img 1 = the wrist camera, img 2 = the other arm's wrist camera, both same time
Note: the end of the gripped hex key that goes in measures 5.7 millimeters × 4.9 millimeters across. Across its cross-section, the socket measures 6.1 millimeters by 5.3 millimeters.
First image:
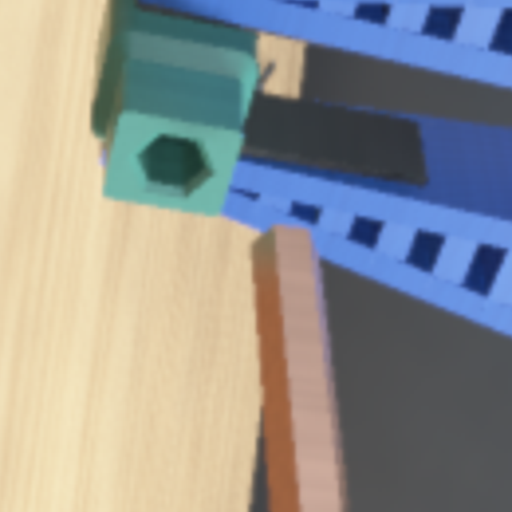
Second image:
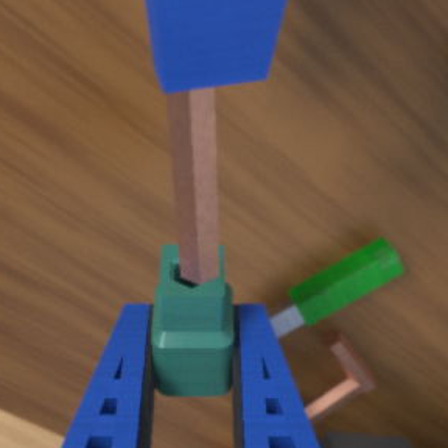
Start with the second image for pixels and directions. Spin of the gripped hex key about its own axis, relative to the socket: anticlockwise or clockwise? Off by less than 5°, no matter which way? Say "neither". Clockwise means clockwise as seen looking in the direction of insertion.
neither
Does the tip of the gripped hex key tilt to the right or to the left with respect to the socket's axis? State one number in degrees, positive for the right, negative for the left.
+2
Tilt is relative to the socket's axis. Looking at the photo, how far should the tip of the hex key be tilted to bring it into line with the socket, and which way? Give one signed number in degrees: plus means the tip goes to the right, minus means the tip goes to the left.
-2°
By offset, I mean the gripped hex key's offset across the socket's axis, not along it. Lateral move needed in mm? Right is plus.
-1.1 mm
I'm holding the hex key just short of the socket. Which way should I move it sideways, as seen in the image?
Left.
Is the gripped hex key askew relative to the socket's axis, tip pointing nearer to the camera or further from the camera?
Further
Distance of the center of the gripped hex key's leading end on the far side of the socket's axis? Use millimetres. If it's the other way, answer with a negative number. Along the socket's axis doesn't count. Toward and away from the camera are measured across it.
-9.2
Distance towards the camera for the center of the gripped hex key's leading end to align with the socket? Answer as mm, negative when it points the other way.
-9.2
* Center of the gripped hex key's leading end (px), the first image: [283, 245]
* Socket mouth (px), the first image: [171, 165]
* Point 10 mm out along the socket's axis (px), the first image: [169, 241]
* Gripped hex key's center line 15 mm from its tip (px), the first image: [297, 380]
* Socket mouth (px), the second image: [192, 269]
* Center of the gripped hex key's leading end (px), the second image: [200, 269]
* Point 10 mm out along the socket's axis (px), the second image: [191, 219]
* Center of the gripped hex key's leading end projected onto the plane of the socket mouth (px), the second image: [200, 318]
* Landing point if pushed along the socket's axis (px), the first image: [279, 171]
